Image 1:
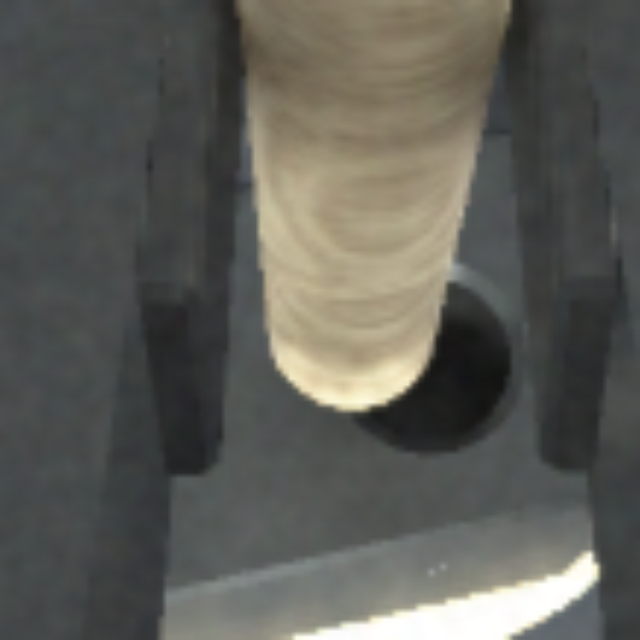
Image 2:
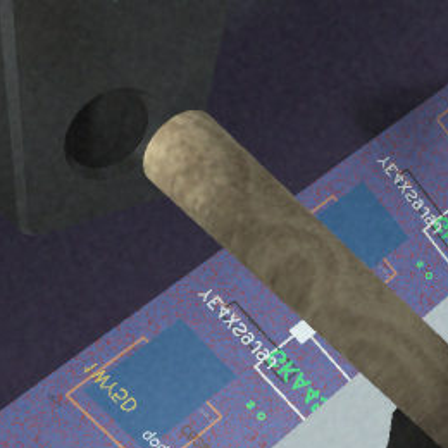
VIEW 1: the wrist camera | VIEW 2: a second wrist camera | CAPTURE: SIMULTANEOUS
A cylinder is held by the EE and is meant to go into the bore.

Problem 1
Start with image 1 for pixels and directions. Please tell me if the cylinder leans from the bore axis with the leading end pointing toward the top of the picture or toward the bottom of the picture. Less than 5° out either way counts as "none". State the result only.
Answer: none

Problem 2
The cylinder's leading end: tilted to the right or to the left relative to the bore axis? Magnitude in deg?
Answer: 1° left
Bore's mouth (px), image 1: [428, 354]
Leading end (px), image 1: [351, 324]
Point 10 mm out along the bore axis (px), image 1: [433, 323]
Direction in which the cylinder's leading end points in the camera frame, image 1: [-0.02, 0.44, 0.90]
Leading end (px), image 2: [180, 148]
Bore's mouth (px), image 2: [115, 136]
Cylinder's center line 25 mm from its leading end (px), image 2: [312, 272]
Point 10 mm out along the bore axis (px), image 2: [168, 184]
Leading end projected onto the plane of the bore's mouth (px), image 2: [127, 98]
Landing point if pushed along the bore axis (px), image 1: [352, 354]
